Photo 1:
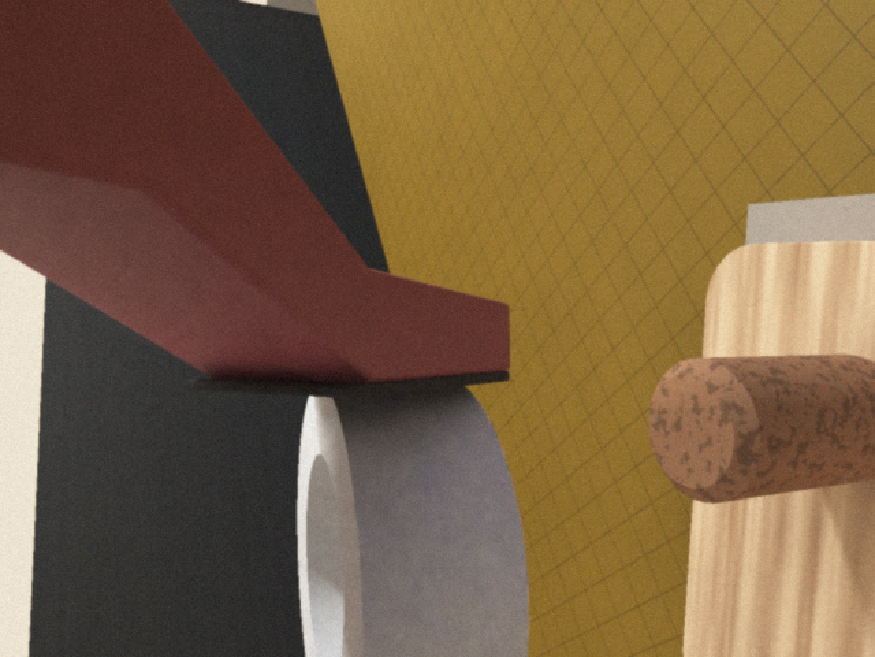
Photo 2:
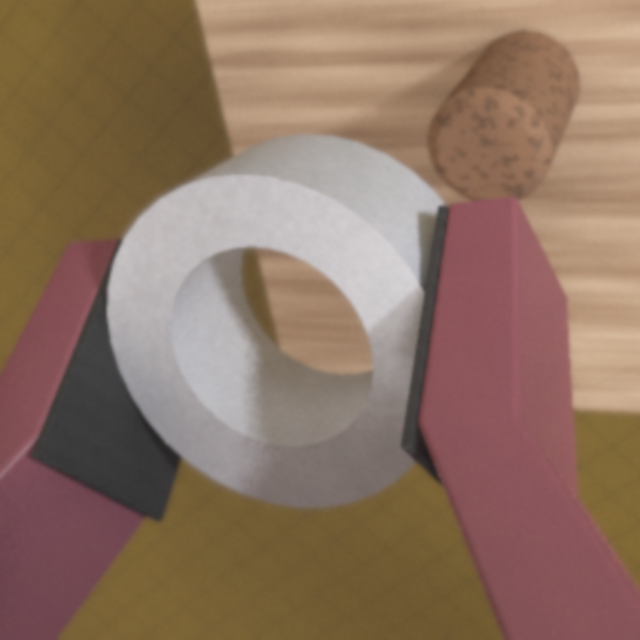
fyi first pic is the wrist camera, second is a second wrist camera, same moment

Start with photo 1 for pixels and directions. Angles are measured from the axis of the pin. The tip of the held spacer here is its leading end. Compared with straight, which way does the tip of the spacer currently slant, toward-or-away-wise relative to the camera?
Toward the camera

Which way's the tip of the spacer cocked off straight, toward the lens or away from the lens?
Toward

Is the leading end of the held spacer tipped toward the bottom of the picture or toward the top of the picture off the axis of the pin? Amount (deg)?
down, 2°

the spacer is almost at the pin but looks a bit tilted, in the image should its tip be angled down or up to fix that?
its tip should be angled up.

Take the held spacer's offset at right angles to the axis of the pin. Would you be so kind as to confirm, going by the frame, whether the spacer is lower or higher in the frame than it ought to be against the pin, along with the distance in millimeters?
Lower, 10.1 mm

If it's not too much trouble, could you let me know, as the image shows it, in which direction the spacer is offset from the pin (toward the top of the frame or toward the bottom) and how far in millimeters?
Toward the bottom of the frame, 10.1 mm
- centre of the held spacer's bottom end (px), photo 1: (454, 549)
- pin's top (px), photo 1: (688, 430)
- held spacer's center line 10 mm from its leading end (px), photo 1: (361, 560)
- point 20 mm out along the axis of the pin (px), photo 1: (557, 442)
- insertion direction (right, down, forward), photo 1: [0.90, 0.00, 0.43]
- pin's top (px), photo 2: (485, 153)
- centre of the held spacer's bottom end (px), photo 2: (329, 287)
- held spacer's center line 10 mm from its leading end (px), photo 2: (288, 330)
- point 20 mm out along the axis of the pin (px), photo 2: (447, 219)
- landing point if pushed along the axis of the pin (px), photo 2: (419, 164)
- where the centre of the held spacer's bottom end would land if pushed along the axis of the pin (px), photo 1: (691, 513)
